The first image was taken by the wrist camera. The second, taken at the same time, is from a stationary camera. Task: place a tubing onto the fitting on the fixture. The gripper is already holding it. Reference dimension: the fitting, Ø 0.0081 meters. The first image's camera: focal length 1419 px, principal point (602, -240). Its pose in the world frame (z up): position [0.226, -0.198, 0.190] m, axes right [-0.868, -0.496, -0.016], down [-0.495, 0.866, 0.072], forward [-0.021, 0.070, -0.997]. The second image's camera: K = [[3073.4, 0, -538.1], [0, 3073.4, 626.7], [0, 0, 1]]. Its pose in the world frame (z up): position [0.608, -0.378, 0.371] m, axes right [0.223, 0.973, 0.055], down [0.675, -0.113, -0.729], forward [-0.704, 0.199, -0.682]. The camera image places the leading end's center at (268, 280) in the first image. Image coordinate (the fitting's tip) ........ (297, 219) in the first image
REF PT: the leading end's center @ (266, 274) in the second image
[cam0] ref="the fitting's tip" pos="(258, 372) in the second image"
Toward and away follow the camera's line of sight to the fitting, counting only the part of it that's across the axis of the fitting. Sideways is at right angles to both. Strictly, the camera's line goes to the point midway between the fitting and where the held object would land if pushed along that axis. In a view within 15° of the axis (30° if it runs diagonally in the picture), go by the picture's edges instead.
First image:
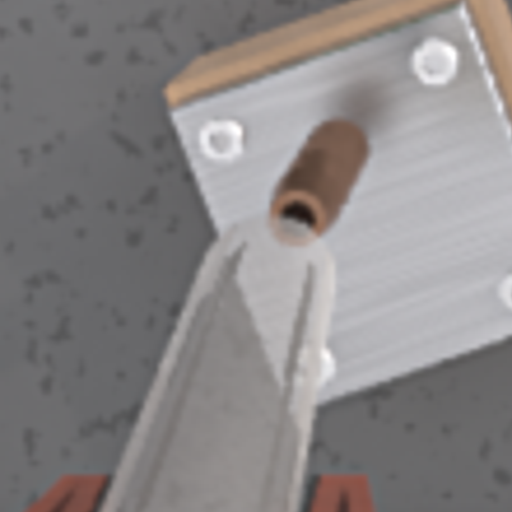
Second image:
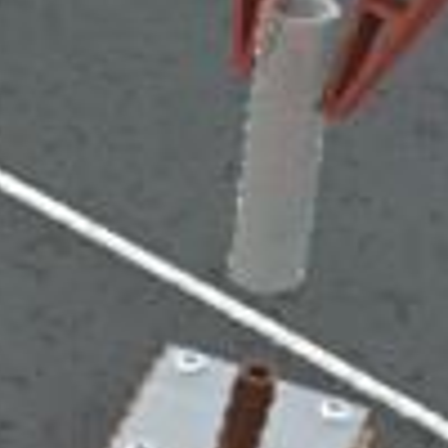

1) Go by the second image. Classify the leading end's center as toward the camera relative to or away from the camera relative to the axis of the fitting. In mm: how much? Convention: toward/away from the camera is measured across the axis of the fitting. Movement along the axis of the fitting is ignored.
Toward, 1.5 mm
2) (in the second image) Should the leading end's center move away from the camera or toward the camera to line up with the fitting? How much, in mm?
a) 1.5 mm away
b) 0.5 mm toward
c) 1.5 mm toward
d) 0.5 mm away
a
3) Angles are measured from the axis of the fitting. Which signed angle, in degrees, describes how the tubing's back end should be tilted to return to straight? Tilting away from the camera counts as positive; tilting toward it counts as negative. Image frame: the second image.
-2°
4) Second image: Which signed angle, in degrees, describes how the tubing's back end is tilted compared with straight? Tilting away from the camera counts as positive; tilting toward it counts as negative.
+2°
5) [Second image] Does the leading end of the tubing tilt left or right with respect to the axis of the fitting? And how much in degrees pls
Right, 7 degrees
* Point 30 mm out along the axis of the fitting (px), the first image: (217, 354)
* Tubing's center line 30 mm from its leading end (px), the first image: (219, 451)
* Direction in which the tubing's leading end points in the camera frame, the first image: [-0.12, -0.05, 0.99]
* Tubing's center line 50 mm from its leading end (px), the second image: (300, 10)
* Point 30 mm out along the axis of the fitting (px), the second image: (299, 233)
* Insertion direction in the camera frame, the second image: [-0.05, 0.73, 0.68]
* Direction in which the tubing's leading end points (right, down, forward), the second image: [0.05, 0.78, 0.62]
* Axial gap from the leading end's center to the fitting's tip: 21.4 mm
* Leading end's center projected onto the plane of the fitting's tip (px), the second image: (238, 372)
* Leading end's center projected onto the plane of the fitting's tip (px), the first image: (318, 193)
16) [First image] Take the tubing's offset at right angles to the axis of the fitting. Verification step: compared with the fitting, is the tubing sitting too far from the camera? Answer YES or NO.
NO
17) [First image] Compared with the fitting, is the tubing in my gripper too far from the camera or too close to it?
It's too close to the camera.
